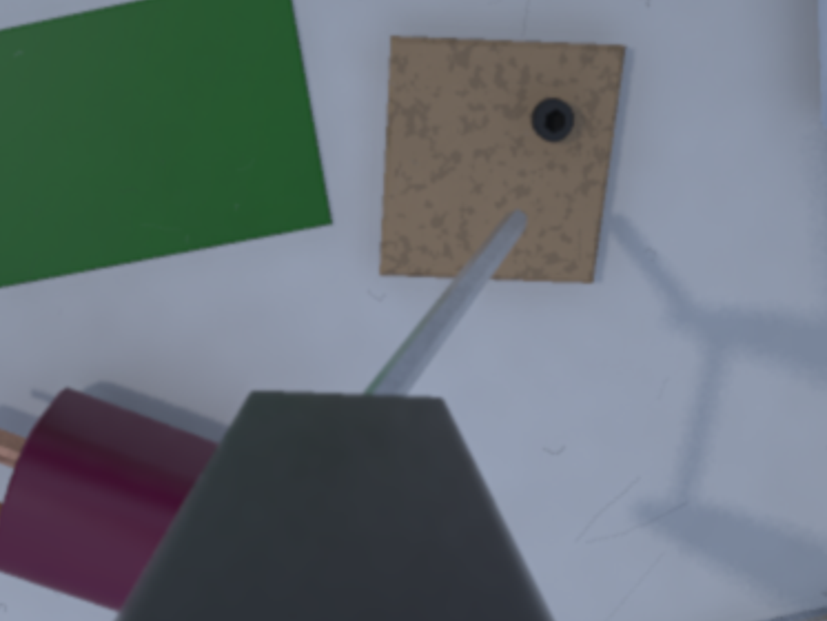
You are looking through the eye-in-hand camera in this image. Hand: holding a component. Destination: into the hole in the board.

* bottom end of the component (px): (516, 220)
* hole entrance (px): (555, 121)
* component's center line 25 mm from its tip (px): (476, 273)
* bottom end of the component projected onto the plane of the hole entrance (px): (492, 186)

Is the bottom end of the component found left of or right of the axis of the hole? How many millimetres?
left, 9 mm

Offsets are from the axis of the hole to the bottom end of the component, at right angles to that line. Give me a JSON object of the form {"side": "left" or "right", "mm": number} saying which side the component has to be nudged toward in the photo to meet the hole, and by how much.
{"side": "right", "mm": 9}

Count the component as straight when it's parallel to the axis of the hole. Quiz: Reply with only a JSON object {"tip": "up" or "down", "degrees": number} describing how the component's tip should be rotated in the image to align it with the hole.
{"tip": "down", "degrees": 4}

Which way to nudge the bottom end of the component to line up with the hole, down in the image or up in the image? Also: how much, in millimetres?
up, 9 mm

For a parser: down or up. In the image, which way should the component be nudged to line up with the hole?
up
